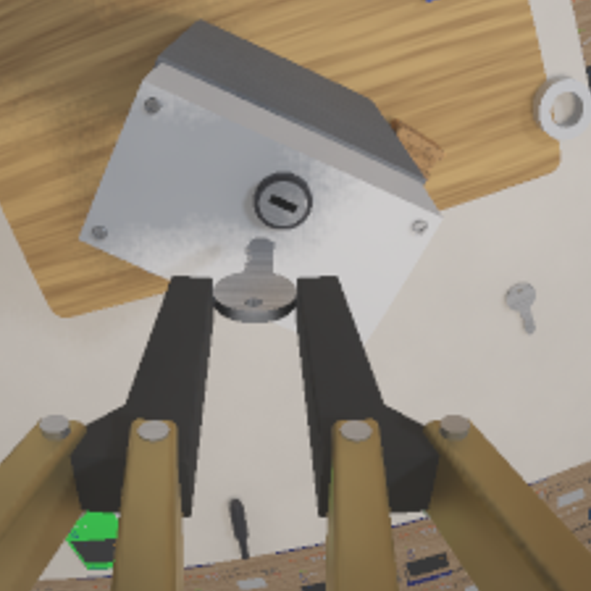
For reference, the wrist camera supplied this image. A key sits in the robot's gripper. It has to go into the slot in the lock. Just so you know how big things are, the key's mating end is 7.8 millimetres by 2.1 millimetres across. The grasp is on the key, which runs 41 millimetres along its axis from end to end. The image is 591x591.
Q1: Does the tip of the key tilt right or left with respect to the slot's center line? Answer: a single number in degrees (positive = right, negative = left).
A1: 2
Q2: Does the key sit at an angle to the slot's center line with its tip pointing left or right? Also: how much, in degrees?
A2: Right, 2°
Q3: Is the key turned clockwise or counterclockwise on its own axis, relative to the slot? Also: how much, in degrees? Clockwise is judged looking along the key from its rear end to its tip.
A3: Counterclockwise, 25°
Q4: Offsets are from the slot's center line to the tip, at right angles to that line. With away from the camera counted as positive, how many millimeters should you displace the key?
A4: -7.0 mm
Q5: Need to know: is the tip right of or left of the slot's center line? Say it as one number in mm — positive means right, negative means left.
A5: -6.5
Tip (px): (260, 240)
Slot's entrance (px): (283, 203)
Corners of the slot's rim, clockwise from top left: (271, 193), (298, 205), (294, 213), (267, 202)
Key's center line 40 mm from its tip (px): (252, 314)
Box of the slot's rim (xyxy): [267, 193, 298, 213]
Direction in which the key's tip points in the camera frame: [0.05, -0.28, 0.96]
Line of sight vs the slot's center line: 22°
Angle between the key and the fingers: 4°
